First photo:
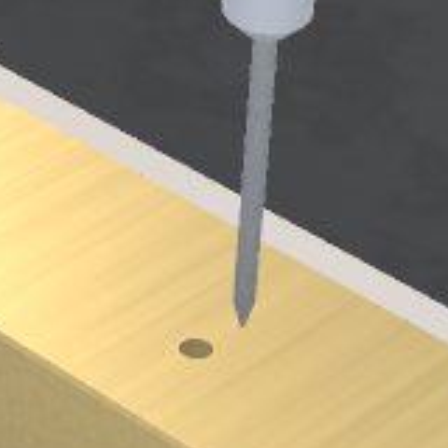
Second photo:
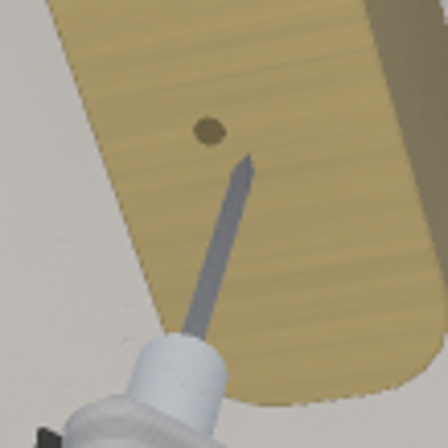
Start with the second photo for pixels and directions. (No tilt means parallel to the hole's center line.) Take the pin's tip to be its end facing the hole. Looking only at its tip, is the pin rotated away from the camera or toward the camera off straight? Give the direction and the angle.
Toward the camera, 2°
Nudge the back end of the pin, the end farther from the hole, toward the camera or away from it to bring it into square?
Toward the camera
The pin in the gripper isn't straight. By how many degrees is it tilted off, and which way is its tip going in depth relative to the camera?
2°, tip toward the camera
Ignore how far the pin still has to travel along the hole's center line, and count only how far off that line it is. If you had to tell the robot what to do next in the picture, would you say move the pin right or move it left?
I'd say move it left.
